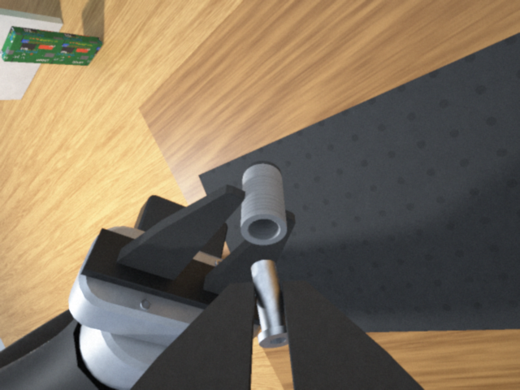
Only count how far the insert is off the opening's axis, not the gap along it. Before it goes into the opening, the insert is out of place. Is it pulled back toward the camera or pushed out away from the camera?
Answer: Pushed out

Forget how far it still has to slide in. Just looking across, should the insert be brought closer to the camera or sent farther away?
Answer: closer

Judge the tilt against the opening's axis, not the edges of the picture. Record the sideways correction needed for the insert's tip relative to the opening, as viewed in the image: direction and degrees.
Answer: Right, 9°

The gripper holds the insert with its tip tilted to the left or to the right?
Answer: The tip is tilted to the left.

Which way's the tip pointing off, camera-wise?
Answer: Toward the camera.
